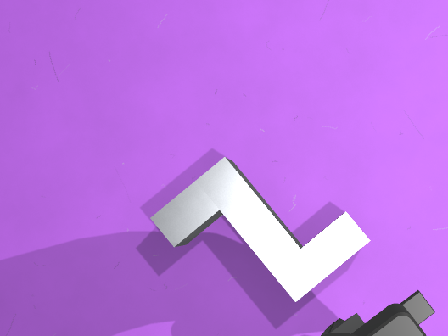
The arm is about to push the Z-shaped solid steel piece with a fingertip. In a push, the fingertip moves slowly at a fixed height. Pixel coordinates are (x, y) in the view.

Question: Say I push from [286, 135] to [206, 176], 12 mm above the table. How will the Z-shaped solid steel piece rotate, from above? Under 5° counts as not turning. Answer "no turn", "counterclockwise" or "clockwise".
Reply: counterclockwise
